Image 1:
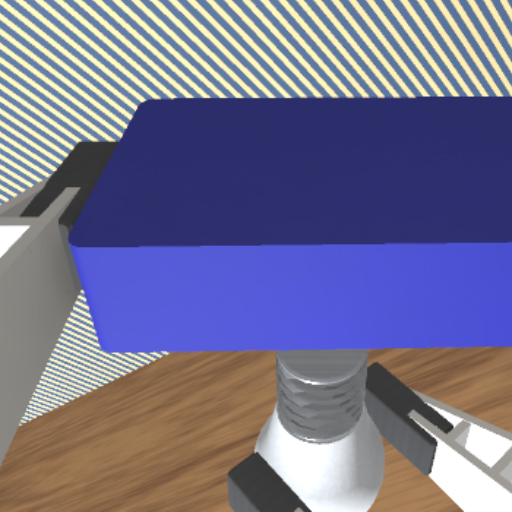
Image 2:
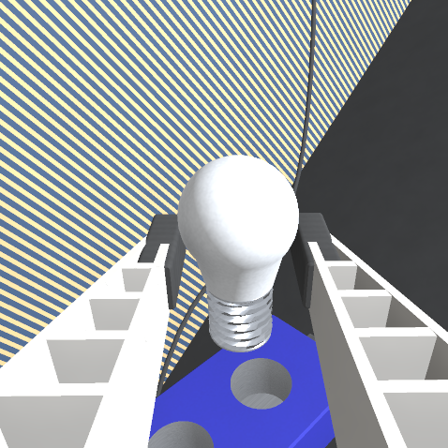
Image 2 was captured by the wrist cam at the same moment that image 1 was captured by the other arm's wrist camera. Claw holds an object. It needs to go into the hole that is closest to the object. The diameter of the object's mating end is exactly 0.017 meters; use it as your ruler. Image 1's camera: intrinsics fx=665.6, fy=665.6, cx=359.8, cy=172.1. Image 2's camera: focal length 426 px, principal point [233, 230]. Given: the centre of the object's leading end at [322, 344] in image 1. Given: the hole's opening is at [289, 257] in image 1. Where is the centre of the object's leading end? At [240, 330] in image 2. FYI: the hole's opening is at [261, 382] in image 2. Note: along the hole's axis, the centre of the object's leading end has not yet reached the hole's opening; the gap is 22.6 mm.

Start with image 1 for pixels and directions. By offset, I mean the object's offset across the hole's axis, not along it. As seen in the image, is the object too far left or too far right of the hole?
Too far right
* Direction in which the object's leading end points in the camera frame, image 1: [0.05, -0.84, -0.55]
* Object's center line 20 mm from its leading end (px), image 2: [239, 269]
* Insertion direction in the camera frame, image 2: [0.06, 0.85, 0.52]
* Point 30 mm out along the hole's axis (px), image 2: [258, 305]
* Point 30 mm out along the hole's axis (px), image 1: [298, 383]
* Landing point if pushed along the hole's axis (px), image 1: [318, 246]
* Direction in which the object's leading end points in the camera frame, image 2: [0.03, 0.87, 0.50]
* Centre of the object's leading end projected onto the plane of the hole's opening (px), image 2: [244, 386]
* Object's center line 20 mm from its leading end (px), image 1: [320, 415]
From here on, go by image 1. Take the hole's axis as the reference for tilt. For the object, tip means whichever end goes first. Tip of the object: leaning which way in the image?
Right
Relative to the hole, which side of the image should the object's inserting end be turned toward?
Left
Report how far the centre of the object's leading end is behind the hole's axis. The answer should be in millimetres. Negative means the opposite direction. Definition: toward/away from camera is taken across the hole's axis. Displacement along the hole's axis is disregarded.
+2.1
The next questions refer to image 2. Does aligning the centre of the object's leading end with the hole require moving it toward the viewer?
No
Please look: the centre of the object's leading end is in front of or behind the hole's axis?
In front
